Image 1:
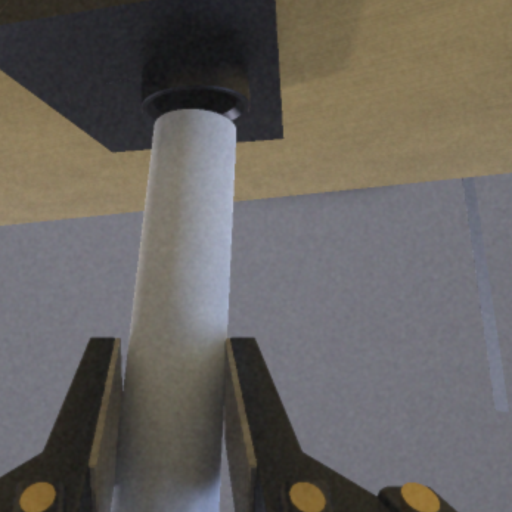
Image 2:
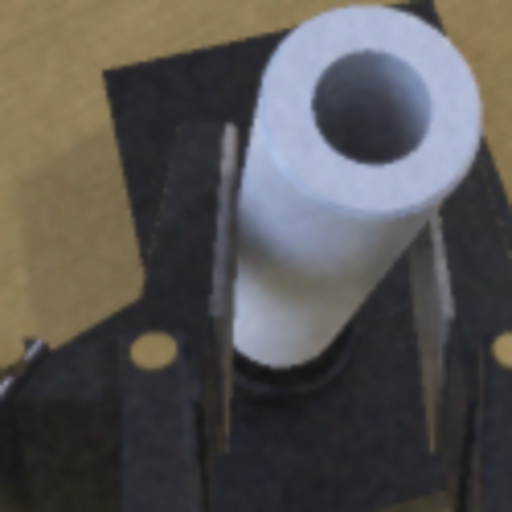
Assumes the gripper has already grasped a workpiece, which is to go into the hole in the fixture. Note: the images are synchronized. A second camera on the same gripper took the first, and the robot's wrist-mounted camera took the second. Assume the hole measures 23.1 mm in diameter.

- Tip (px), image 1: (195, 130)
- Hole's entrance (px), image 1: (195, 110)
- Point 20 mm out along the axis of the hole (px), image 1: (196, 180)
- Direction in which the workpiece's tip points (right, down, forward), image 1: [0.09, -0.93, 0.35]
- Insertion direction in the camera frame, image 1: [0.00, -0.98, 0.22]
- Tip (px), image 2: (280, 301)
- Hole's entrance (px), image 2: (280, 311)
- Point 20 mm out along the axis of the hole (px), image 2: (279, 274)
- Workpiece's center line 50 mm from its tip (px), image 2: (310, 239)
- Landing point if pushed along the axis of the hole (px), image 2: (281, 312)
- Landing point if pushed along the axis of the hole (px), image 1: (194, 109)

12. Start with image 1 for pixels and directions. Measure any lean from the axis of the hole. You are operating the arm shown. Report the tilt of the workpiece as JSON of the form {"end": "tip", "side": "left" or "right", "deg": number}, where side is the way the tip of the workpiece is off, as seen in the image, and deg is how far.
{"end": "tip", "side": "right", "deg": 5}

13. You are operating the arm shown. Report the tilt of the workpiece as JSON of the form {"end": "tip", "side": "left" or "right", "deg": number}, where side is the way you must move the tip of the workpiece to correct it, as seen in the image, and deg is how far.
{"end": "tip", "side": "left", "deg": 5}

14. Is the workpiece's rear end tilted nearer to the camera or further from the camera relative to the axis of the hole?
Nearer

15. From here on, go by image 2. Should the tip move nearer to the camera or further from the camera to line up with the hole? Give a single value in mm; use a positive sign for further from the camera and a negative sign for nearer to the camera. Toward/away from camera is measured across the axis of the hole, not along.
0.2

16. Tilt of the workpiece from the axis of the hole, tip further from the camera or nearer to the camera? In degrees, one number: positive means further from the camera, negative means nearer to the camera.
8

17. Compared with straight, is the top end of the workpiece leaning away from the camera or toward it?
Toward
